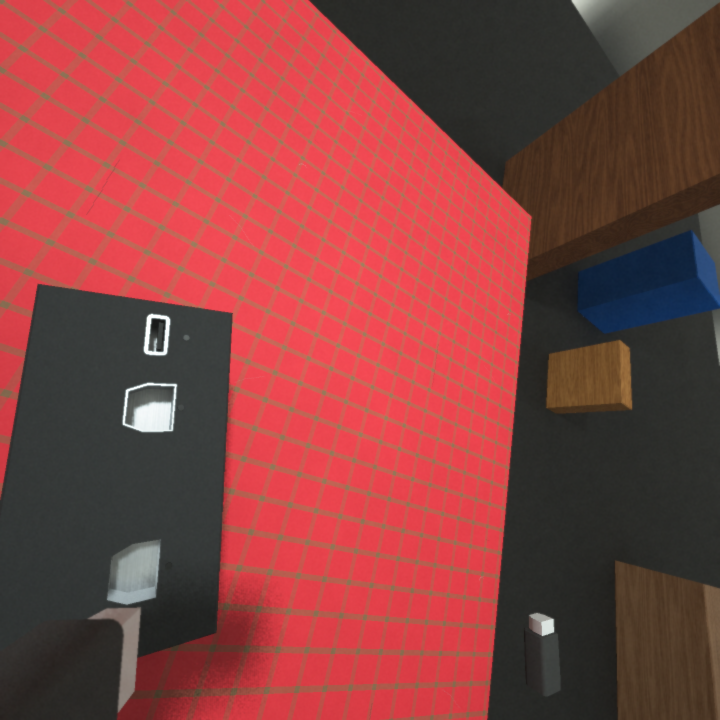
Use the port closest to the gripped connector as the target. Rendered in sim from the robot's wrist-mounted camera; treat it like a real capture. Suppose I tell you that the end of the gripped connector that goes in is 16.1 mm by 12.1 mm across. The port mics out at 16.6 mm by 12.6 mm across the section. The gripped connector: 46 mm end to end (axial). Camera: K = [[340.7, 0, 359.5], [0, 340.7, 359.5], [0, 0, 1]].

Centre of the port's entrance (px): (134, 572)
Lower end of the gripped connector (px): (109, 648)
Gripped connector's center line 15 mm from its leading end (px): (48, 710)
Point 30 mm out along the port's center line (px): (132, 616)
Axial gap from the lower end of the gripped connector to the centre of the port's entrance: 34.5 mm
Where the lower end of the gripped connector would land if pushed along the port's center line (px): (118, 588)

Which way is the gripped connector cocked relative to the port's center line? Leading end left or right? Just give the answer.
Right

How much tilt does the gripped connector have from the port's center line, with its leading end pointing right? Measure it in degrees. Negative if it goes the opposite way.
30.2

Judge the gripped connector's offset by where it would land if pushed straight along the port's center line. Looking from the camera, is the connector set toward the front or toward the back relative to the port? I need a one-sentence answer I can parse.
It is set toward the back.

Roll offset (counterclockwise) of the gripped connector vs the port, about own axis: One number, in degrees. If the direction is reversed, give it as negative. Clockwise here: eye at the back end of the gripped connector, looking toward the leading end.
0.0

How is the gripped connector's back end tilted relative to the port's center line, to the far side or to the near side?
Far side
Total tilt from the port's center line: 30.4 deg
